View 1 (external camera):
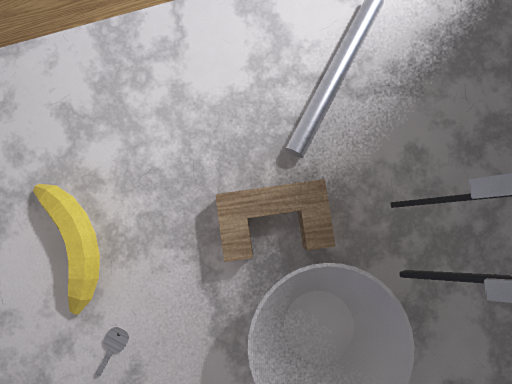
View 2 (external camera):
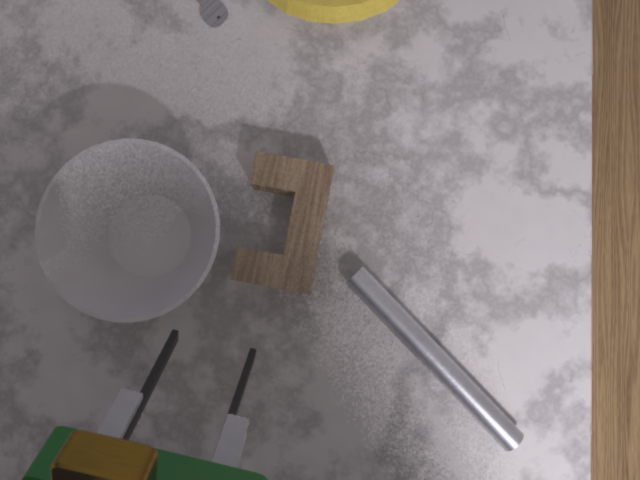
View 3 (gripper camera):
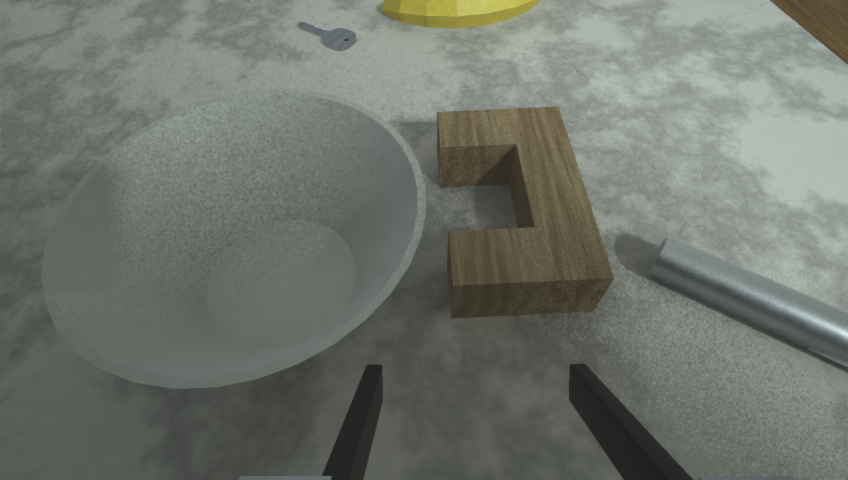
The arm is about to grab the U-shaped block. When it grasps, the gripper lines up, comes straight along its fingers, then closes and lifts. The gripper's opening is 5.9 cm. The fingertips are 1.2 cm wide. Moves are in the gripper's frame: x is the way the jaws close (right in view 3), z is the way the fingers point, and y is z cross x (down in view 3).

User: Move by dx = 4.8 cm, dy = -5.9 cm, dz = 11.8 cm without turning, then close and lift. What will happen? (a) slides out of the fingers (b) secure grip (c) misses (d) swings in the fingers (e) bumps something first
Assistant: b
